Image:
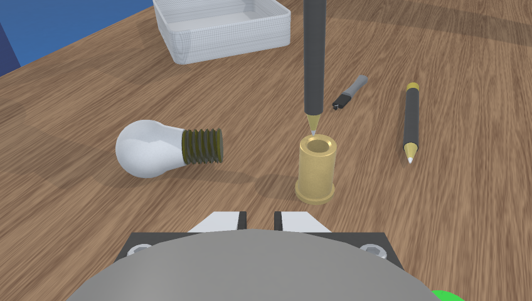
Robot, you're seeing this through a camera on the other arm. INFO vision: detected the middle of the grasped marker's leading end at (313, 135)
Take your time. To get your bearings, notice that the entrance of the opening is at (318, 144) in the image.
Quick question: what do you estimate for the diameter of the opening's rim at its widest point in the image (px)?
22 px
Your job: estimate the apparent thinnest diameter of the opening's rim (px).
13 px
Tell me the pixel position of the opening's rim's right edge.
(329, 145)
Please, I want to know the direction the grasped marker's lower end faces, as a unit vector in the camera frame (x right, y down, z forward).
[0.07, 0.77, 0.63]
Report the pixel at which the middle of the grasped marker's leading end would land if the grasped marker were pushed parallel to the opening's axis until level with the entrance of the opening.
(313, 140)
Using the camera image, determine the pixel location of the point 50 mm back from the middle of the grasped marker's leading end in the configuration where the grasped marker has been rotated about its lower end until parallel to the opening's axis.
(318, 61)
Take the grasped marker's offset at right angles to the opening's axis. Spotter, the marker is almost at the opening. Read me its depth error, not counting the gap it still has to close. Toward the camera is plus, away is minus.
-4 mm
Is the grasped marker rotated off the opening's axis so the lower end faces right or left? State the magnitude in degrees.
Right, 3°
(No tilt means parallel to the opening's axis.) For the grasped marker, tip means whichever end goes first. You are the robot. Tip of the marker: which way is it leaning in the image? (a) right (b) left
a
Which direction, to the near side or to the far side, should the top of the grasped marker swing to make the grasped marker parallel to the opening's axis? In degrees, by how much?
Far side, 1°
